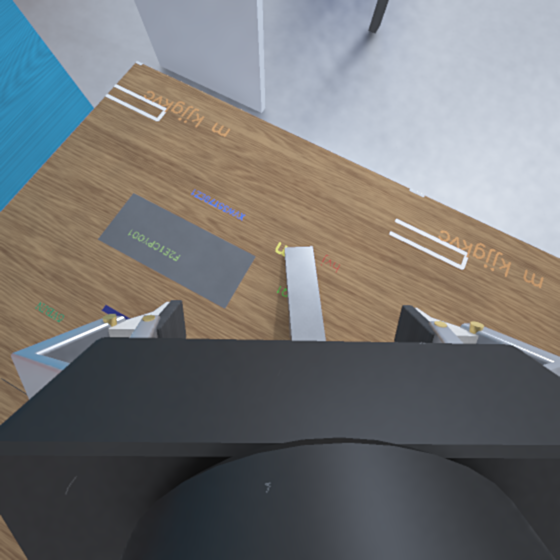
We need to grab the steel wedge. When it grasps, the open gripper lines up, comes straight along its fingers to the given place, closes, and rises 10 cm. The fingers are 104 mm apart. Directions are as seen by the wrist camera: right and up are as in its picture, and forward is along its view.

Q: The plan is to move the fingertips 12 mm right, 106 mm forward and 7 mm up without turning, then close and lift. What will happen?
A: It's held firmly, and lifts cleanly.

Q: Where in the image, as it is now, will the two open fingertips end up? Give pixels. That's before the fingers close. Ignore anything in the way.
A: (242, 292) and (356, 295)

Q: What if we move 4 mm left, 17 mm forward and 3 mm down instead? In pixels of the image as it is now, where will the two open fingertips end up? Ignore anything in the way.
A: (189, 320) and (376, 324)

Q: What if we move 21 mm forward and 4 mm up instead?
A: (198, 306) and (380, 310)

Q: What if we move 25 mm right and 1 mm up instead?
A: (237, 316) and (448, 321)

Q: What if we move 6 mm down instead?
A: (184, 332) and (397, 336)
